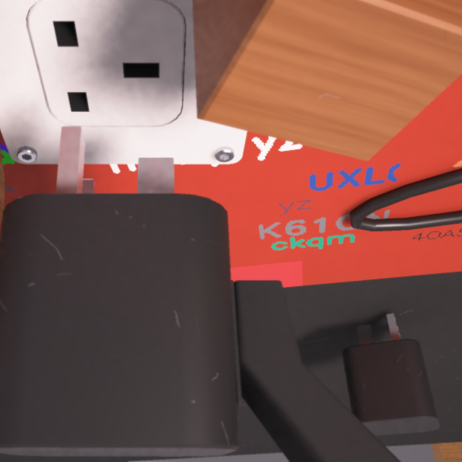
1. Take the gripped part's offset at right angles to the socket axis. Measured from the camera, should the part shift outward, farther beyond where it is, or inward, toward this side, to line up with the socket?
Inward
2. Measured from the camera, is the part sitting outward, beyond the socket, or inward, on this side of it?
Outward
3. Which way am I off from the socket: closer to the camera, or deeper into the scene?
Deeper into the scene.
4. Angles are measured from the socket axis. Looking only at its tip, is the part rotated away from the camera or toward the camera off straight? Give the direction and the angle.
Toward the camera, 7°
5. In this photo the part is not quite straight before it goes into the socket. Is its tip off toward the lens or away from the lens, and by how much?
Toward the lens, 7°
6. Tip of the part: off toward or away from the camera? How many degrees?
Toward, 7°
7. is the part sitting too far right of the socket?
yes
